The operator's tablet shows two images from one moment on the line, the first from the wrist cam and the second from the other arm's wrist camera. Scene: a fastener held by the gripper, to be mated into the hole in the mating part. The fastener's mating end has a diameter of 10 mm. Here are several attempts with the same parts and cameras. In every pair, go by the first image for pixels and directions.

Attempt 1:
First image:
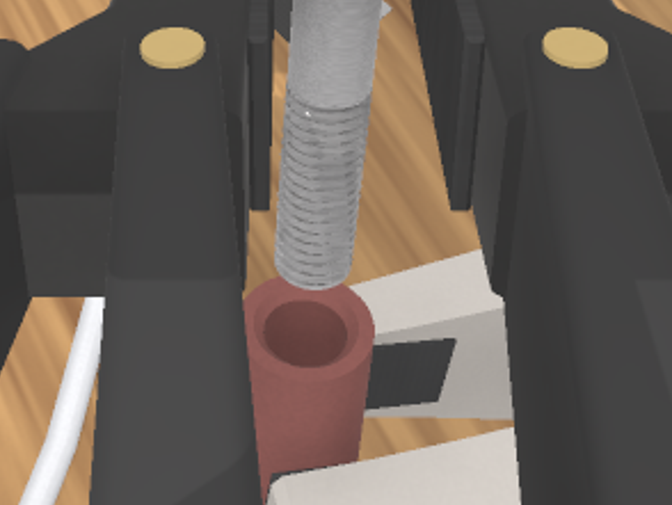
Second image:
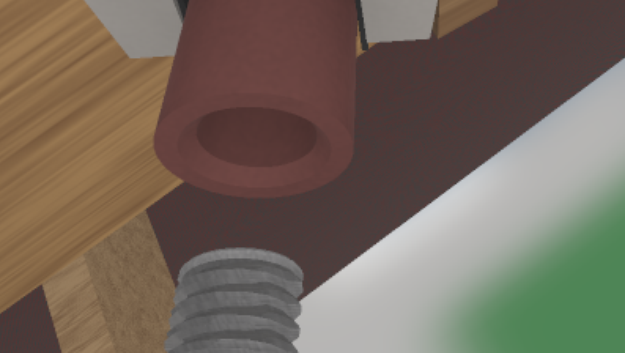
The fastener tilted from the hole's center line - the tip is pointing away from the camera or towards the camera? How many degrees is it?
0°

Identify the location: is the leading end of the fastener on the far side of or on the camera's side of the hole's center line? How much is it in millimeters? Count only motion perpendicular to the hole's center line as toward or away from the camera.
0.3 mm to the camera's side

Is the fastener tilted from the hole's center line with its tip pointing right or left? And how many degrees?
0°

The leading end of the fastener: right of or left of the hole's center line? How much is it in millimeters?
0.1 mm right

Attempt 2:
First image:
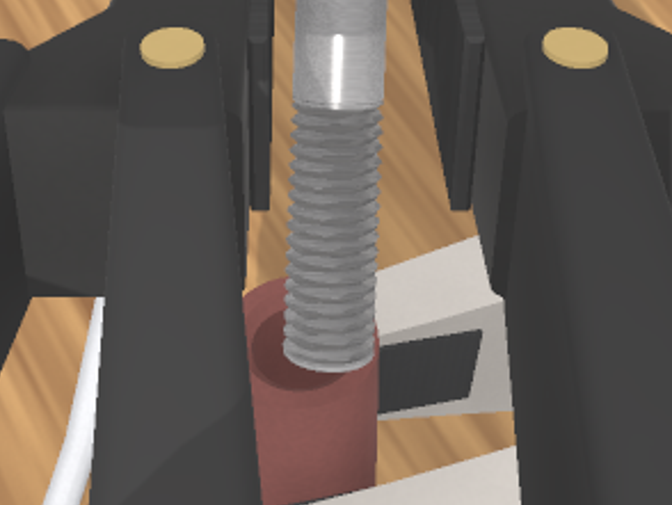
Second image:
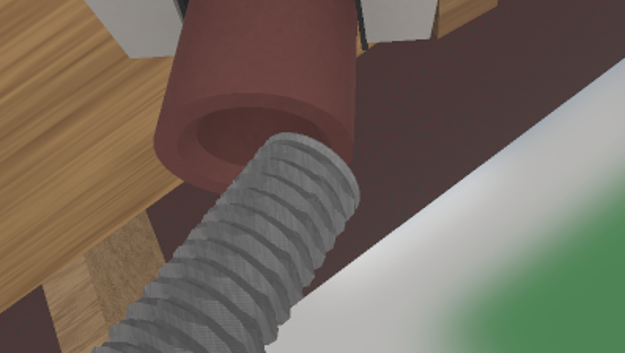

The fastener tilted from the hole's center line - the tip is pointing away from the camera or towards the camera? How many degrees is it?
29° towards

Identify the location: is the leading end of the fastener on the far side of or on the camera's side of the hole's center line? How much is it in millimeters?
5.0 mm to the camera's side

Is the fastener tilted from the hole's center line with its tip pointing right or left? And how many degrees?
3° left

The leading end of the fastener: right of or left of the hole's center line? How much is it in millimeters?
3.1 mm right
